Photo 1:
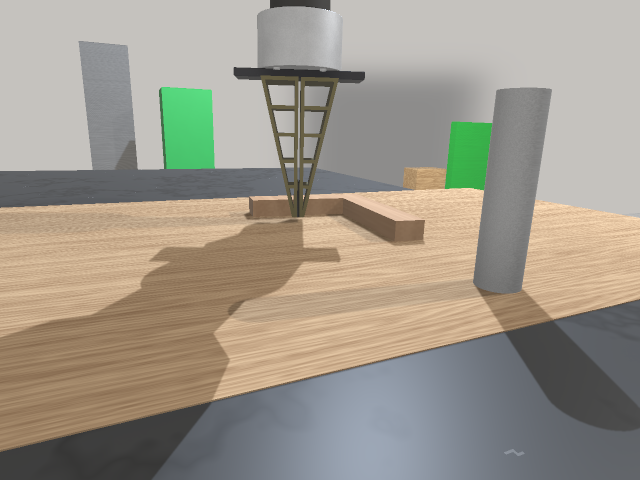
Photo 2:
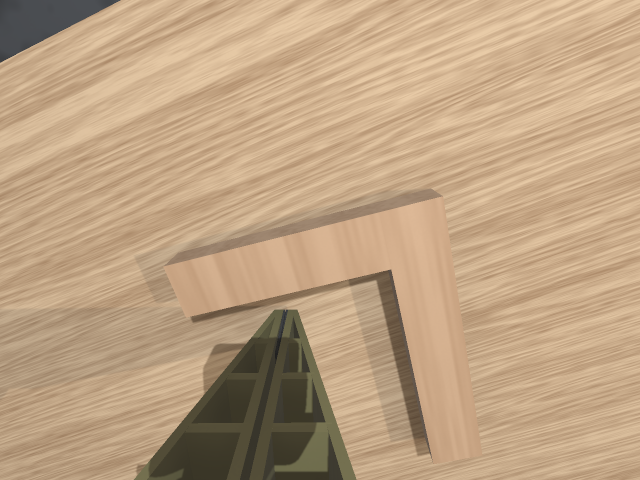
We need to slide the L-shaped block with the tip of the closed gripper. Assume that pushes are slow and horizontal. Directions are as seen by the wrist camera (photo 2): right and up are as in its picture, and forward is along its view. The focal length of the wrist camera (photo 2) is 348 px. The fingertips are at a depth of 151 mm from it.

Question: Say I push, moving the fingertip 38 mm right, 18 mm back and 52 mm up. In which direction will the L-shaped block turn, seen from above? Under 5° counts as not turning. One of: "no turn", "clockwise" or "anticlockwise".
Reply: clockwise

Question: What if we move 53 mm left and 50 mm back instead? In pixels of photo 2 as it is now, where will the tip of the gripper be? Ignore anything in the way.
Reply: (90, 369)
